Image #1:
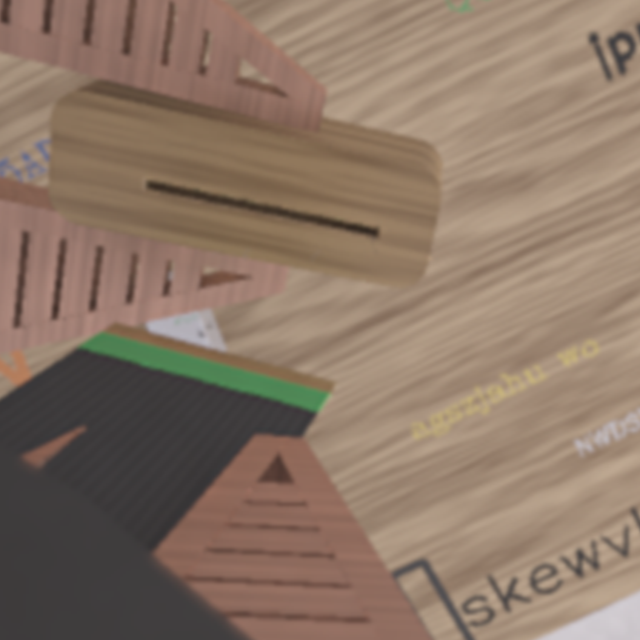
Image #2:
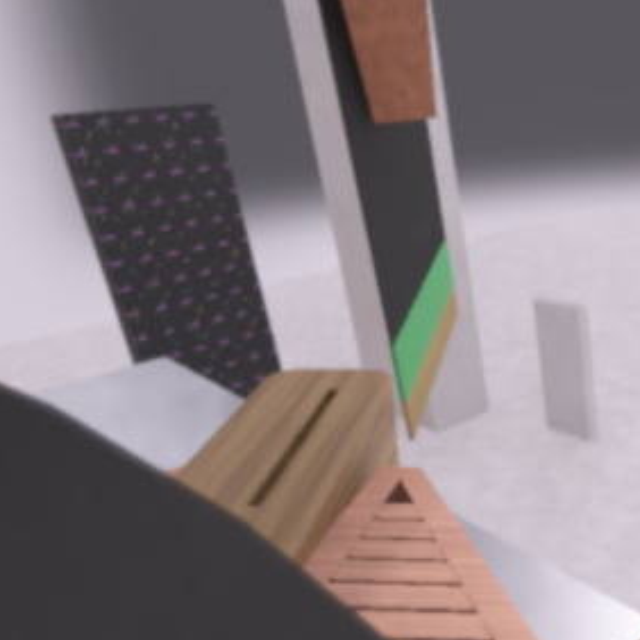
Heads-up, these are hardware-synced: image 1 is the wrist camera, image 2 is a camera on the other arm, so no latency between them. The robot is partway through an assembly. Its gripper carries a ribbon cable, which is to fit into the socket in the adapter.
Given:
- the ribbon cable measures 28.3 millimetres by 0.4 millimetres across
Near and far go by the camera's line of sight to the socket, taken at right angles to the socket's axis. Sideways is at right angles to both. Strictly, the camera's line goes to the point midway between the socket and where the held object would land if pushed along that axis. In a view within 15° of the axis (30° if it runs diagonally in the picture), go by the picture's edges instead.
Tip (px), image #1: [227, 353]
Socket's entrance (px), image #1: [264, 209]
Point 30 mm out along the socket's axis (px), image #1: [213, 293]
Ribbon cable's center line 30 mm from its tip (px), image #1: [126, 450]
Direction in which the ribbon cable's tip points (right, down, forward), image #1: [0.01, -0.34, 0.94]
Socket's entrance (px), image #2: [298, 438]
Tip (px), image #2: [437, 367]
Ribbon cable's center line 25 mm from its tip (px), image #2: [395, 133]
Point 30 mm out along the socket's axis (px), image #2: [259, 168]
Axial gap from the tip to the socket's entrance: 9.3 mm
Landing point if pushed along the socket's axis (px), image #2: [441, 443]
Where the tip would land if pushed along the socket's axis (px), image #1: [241, 325]
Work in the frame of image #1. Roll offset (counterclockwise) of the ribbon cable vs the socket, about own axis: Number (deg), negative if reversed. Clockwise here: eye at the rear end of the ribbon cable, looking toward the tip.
-2
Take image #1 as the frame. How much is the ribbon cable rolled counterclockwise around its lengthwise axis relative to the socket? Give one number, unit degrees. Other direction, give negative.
-2
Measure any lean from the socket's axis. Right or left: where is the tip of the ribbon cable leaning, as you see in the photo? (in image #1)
right
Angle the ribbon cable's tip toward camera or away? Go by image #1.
toward
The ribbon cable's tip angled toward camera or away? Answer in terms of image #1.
away
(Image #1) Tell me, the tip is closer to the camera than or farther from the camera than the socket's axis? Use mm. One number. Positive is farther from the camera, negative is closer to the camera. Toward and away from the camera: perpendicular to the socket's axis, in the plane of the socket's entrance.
16.0
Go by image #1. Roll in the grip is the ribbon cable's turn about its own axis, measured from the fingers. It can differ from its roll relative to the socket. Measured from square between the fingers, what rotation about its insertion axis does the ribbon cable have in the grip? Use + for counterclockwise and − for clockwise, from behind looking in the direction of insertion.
-13°
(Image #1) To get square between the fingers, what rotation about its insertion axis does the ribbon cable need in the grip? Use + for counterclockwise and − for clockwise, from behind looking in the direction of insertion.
13°
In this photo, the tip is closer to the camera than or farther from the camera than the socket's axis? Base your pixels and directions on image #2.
Closer
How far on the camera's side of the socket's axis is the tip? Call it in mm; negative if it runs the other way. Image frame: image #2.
5.3
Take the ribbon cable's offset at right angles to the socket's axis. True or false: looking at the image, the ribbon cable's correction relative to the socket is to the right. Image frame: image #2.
False
